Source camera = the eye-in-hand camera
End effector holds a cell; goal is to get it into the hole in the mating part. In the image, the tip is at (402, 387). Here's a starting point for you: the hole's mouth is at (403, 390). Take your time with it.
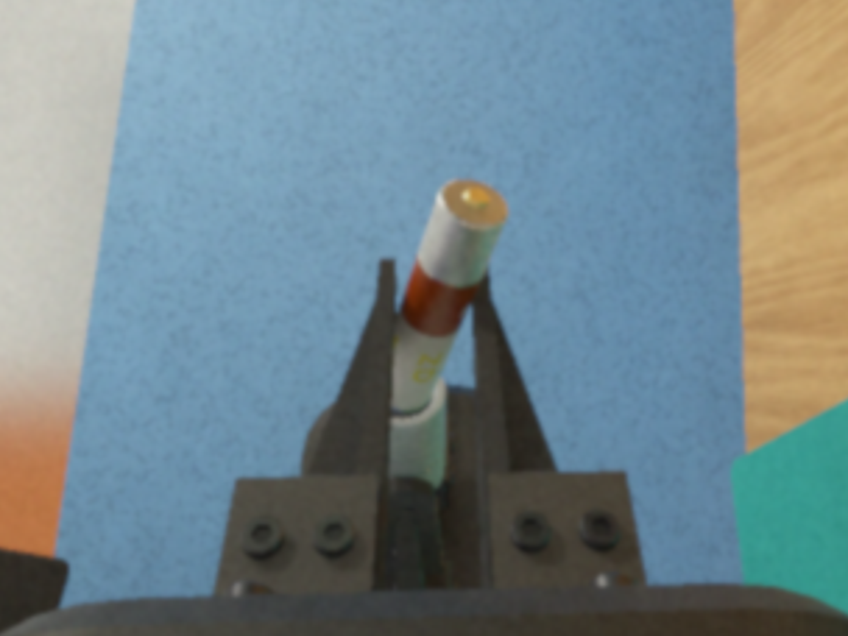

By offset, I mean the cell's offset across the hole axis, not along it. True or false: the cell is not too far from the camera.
True
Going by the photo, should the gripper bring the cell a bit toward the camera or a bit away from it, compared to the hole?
A bit away from the camera, 4.5 mm.
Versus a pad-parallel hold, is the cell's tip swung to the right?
No
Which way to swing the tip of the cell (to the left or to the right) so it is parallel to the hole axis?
Right
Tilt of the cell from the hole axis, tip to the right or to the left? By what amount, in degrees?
Left, 14.7 degrees
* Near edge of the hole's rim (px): (404, 416)
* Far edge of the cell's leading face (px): (402, 363)
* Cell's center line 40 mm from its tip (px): (467, 221)
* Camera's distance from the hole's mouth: 17.1 cm
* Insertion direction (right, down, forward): [-0.04, 0.80, 0.60]
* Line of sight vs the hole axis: 38.2 degrees
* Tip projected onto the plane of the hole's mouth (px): (403, 411)
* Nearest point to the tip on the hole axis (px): (402, 366)
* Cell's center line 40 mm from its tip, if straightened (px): (397, 211)
